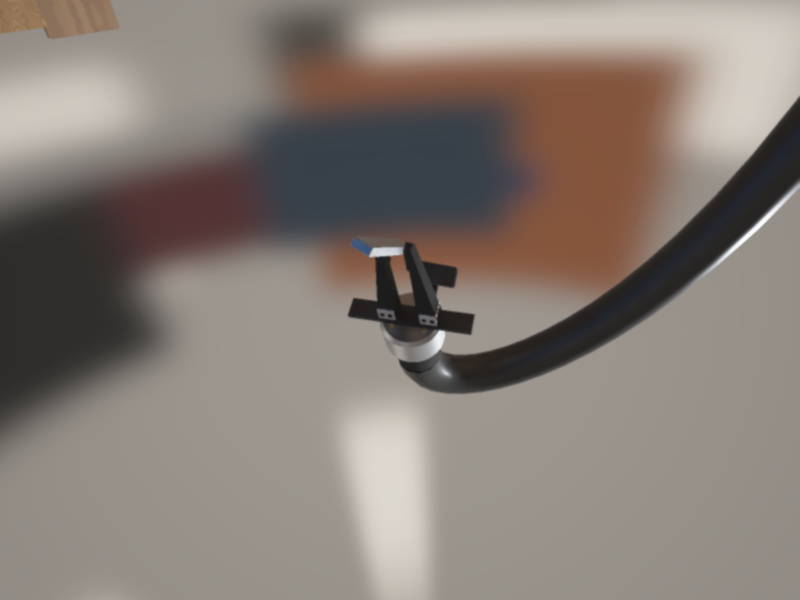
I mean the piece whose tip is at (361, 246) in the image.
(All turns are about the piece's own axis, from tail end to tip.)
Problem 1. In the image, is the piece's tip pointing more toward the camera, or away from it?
Toward
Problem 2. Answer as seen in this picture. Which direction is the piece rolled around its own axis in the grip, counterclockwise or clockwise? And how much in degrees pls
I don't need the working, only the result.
Clockwise, 23°
